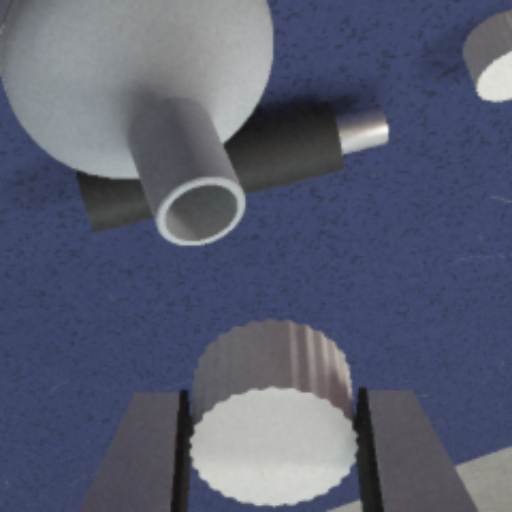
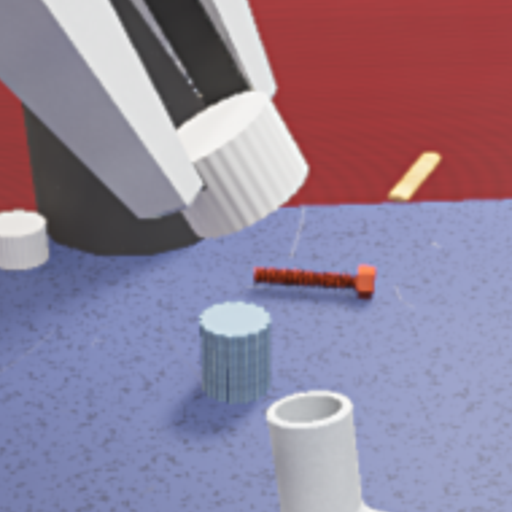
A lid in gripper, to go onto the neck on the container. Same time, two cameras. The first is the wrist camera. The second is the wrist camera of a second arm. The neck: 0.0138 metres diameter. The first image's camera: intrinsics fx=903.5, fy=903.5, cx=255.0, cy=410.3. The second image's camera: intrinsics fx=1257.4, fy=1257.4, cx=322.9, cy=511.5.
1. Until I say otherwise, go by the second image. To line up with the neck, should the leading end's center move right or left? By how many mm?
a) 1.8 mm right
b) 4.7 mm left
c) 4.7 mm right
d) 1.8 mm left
c
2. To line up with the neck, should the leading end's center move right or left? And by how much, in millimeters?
4.7 mm right
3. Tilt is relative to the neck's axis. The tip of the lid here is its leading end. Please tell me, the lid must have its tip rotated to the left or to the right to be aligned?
To the left.
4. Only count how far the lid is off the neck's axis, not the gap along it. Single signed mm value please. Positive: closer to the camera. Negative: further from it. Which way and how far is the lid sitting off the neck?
-1.9
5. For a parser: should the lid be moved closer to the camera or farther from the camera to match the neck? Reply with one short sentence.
It should be moved closer to the camera.
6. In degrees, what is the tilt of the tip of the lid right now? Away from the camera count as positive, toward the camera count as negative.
+7°
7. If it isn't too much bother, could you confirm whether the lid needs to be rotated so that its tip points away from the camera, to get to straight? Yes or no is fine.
No
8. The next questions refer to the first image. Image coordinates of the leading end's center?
(271, 381)
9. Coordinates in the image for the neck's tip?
(201, 213)
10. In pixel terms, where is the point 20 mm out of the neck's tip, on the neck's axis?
(242, 316)
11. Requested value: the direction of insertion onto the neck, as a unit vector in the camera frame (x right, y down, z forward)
[-0.31, -0.81, 0.49]
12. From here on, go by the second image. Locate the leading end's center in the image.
(250, 198)
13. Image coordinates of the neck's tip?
(308, 408)
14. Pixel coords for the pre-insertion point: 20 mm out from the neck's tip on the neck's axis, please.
(293, 290)
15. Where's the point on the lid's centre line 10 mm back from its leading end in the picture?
(216, 142)
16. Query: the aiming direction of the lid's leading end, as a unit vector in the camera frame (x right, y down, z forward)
[0.47, 0.70, 0.54]
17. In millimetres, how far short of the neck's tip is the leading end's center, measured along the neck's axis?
34.5 mm
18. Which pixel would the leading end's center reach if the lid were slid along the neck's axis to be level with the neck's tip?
(279, 407)
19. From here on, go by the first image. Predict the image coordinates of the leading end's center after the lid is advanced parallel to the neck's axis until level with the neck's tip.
(195, 190)
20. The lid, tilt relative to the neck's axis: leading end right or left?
right
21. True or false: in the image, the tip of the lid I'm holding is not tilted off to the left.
True
